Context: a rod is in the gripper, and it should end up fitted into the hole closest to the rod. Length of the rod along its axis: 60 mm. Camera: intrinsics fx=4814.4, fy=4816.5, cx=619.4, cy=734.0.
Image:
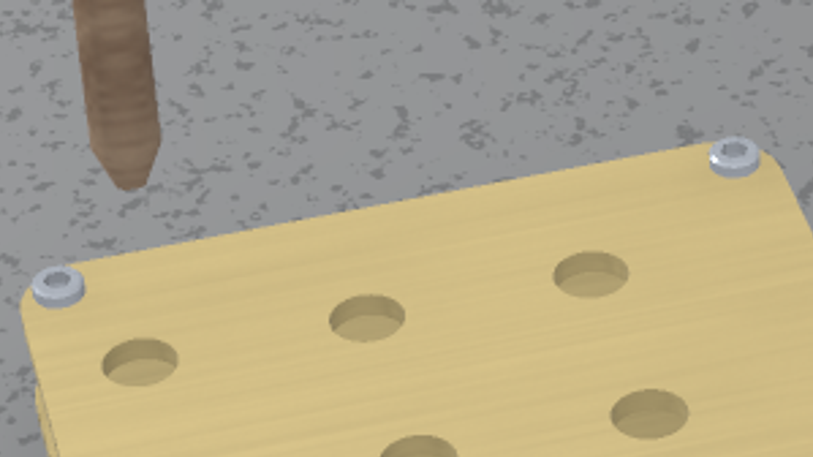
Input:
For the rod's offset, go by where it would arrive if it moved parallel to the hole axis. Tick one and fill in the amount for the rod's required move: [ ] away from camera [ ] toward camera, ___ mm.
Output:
Away from camera, 3.8 mm
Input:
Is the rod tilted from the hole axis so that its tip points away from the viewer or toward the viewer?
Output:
toward
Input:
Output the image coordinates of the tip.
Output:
(131, 185)
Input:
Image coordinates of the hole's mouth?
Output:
(140, 362)
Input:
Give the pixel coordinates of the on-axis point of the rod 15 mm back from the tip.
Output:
(116, 65)
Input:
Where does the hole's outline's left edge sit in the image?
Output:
(101, 367)
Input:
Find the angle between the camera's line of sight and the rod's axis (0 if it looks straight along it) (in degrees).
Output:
75.0
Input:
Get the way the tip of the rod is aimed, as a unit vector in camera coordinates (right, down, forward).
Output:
[0.08, 0.92, 0.37]
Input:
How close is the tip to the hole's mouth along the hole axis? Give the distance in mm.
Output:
30.4 mm
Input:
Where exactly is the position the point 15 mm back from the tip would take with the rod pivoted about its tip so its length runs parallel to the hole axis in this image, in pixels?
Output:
(117, 84)
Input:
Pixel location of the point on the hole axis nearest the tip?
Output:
(112, 169)
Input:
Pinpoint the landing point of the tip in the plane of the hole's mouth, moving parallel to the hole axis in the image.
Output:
(158, 379)
